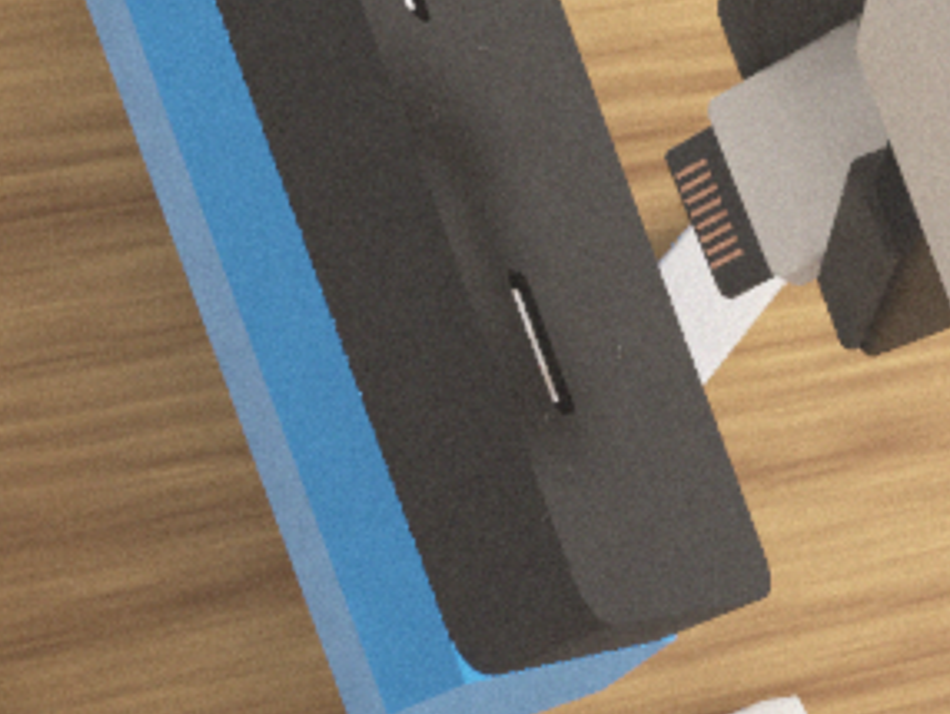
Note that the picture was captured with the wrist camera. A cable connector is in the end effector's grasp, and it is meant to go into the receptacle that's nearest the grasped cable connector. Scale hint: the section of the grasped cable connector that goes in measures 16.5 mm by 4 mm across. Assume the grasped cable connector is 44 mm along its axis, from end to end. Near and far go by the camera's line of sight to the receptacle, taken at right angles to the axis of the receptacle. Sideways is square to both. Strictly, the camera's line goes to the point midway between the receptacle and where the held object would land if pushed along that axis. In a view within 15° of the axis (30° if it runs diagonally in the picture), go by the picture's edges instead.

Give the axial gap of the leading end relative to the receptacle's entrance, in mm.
22.6 mm
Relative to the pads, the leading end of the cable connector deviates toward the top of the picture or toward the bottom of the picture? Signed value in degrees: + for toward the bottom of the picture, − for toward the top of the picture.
1
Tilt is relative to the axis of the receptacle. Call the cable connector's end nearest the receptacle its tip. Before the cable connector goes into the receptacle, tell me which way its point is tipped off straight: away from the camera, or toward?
Toward
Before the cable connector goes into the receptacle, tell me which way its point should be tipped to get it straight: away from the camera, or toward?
Away
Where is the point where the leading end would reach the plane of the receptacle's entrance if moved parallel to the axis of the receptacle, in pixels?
[522, 318]
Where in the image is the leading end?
[697, 226]
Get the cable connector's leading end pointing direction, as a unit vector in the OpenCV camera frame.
[-0.85, 0.35, 0.39]
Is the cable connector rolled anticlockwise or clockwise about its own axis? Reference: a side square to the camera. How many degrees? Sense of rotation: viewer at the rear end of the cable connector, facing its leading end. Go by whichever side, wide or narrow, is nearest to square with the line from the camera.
clockwise, 17°
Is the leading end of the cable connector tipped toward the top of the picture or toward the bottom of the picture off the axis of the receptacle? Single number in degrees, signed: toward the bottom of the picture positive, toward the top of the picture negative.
1
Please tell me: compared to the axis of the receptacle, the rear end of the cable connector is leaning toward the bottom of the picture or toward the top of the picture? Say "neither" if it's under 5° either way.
neither
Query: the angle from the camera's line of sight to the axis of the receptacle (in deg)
66°
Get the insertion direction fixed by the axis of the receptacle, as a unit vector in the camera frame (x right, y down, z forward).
[-0.85, 0.32, 0.43]
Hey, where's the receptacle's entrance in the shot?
[541, 342]
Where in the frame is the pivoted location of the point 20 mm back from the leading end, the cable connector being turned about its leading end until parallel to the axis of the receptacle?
[869, 136]
